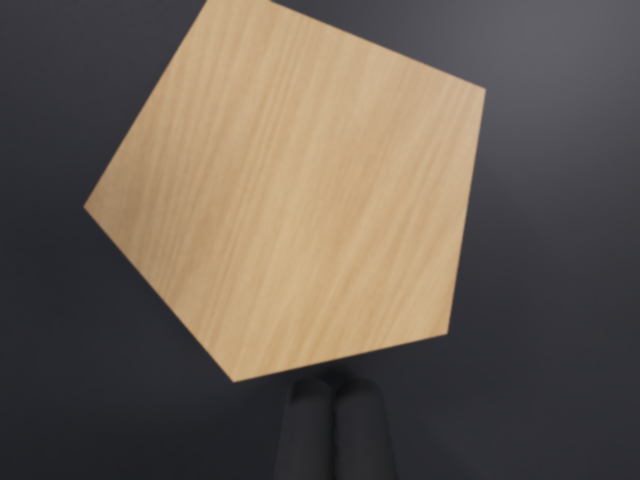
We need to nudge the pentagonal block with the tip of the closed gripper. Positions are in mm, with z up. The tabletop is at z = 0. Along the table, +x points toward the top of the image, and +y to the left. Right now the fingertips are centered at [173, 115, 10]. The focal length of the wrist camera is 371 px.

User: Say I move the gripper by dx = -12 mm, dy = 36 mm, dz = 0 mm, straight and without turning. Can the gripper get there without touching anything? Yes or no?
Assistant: Yes

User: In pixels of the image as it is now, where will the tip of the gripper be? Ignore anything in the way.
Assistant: [216, 438]

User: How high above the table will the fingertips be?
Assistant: 10 mm
